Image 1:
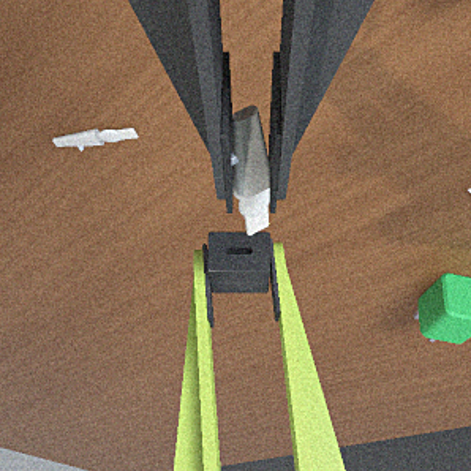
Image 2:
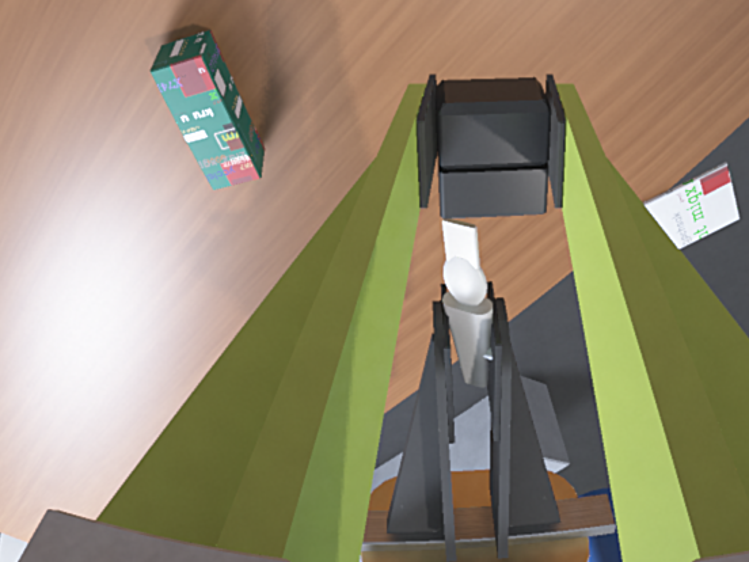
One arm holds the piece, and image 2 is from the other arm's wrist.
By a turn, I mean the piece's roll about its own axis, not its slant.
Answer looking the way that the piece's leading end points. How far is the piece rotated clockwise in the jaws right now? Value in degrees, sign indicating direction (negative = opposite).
-28.9

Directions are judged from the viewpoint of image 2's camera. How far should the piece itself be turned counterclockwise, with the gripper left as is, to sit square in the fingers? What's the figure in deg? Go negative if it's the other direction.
28.9

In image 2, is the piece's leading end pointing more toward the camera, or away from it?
Toward

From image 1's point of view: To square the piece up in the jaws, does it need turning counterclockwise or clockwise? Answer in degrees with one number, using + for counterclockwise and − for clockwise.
-28.9
